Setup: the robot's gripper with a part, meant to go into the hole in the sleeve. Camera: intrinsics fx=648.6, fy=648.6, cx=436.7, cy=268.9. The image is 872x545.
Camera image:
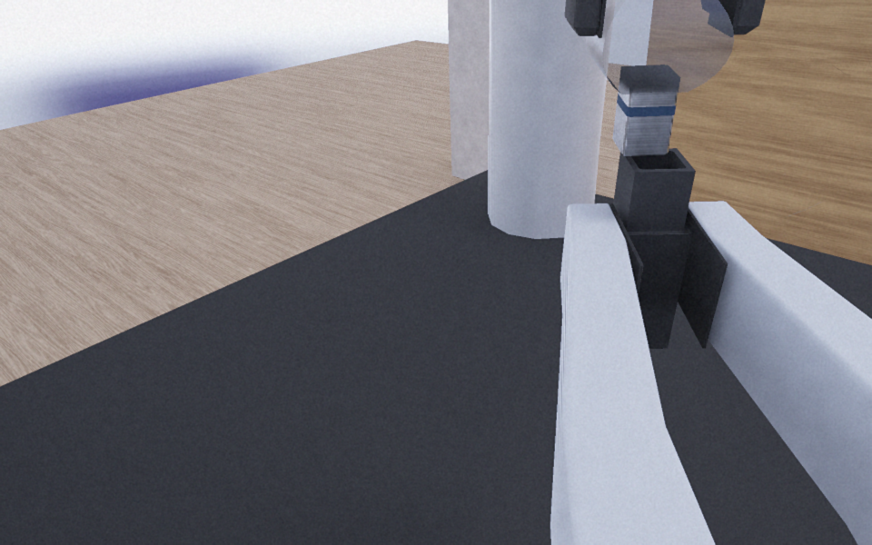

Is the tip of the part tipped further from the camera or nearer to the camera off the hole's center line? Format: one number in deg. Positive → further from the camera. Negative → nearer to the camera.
0.8

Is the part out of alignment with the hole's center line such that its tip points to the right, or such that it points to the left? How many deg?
Right, 0.6°
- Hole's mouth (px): (656, 159)
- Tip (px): (639, 147)
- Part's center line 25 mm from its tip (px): (655, 30)
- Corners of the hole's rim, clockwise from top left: (627, 151), (672, 150), (687, 168), (639, 169)
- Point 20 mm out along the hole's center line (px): (672, 69)
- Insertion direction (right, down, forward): [0.02, 0.85, 0.53]
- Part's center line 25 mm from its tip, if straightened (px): (657, 30)
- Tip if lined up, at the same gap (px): (658, 148)
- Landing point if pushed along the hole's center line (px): (637, 158)
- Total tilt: 1.0°
